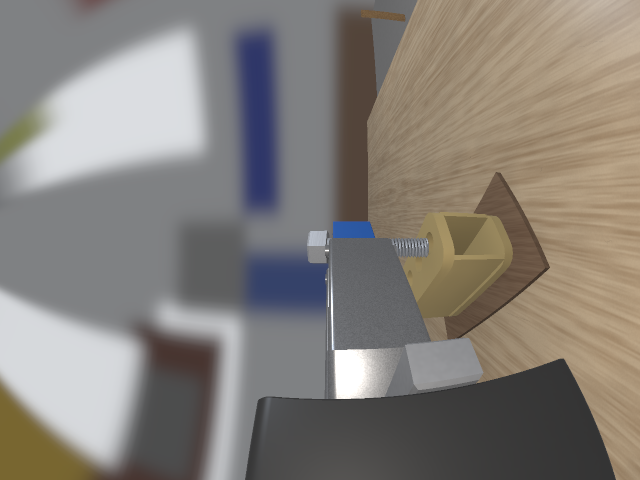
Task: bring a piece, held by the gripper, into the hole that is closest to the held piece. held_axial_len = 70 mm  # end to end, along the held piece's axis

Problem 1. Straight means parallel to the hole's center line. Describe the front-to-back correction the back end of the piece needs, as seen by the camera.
Leaning toward the camera

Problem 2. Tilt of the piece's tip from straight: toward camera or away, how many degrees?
Toward, 7°

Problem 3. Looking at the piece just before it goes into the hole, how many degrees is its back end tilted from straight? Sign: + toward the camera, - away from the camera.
-7°

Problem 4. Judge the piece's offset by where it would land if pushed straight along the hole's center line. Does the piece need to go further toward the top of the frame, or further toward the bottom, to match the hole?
Further toward the top
